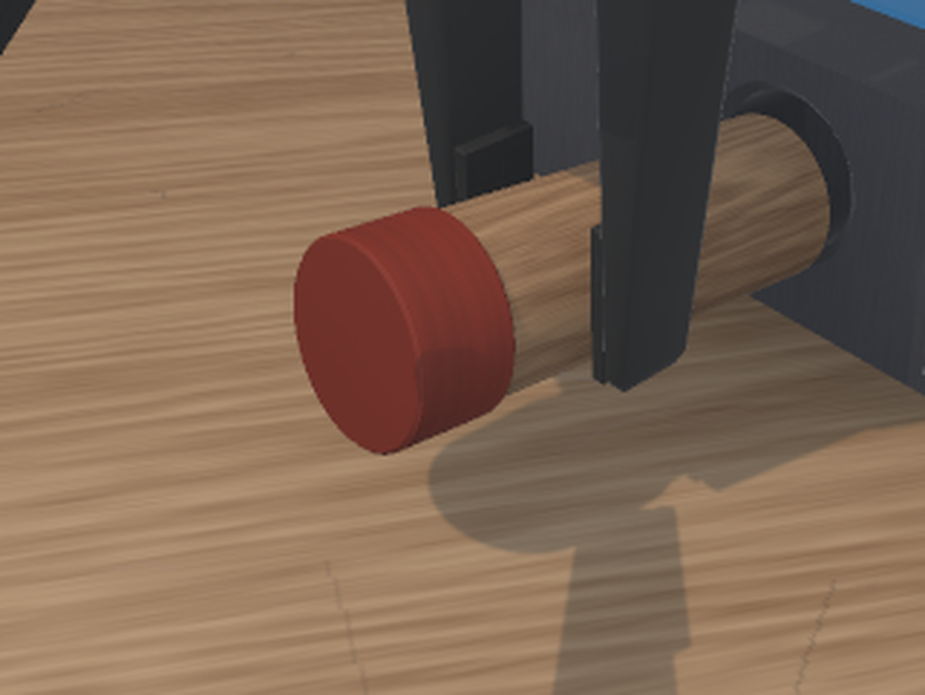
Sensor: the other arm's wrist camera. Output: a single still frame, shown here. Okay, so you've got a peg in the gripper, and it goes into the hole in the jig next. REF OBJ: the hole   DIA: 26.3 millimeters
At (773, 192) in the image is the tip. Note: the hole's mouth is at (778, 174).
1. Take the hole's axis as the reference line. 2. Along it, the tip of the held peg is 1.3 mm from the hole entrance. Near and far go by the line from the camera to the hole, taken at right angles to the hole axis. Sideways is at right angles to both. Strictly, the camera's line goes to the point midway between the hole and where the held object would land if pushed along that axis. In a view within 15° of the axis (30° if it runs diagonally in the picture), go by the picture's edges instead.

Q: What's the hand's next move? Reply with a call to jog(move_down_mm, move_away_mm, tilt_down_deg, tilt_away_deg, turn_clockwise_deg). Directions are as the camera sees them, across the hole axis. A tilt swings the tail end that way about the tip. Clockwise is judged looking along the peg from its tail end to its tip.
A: jog(-2.2, -1.3, 3, 2, 0)
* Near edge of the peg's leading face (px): (820, 171)
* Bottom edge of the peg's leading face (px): (800, 257)
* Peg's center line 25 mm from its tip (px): (659, 233)
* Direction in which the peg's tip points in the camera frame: [0.72, -0.16, 0.67]
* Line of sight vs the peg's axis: 45 deg
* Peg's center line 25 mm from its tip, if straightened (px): (659, 243)
